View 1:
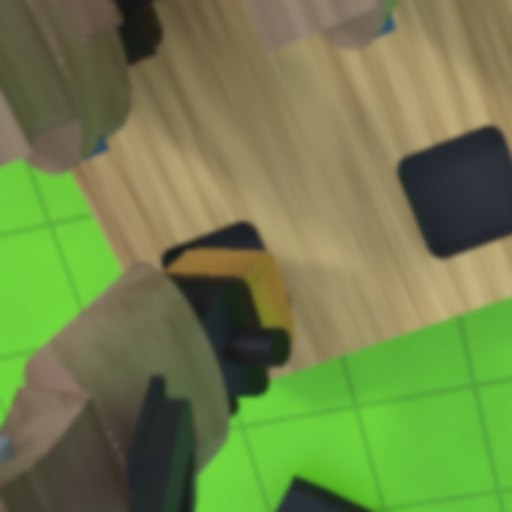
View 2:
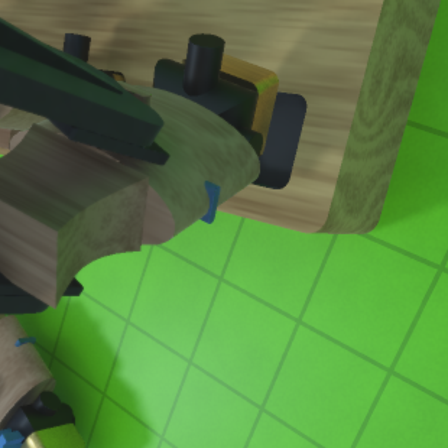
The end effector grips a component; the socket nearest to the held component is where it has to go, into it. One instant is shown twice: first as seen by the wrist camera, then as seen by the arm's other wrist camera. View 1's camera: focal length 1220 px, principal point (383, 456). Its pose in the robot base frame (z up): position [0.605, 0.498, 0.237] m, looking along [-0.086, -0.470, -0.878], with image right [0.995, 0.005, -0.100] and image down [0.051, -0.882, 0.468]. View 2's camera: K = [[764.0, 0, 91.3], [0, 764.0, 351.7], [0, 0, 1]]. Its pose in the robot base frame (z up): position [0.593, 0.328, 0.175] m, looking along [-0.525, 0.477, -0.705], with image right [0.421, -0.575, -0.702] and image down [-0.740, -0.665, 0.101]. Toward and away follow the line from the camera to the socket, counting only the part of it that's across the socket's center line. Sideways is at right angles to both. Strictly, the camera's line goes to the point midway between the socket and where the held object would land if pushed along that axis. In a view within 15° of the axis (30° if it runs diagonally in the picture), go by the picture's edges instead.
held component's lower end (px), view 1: (249, 287)
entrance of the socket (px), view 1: (226, 283)
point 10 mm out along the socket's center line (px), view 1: (214, 302)
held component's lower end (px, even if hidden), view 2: (241, 98)
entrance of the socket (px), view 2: (258, 137)
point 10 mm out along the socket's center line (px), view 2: (233, 133)
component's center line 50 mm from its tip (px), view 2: (85, 187)
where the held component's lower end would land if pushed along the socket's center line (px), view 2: (265, 104)
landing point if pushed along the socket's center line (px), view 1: (259, 269)

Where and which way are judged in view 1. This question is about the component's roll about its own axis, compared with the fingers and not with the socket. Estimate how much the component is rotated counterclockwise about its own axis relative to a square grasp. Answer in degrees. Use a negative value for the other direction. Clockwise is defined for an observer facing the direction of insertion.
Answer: 15

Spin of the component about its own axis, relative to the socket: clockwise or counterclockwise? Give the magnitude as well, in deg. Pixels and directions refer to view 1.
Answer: clockwise, 13°

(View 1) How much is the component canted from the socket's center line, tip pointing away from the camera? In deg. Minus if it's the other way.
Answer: -22

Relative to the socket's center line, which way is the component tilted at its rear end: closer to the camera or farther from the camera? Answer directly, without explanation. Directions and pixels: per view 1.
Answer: farther

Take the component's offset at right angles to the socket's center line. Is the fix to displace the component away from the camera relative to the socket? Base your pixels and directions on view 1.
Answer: Yes

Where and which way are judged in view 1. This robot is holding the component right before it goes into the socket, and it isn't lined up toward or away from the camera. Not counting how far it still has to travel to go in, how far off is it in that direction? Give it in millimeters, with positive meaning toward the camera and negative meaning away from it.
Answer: +5.9 mm

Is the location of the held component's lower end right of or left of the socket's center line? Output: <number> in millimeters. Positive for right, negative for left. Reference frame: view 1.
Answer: 4.0
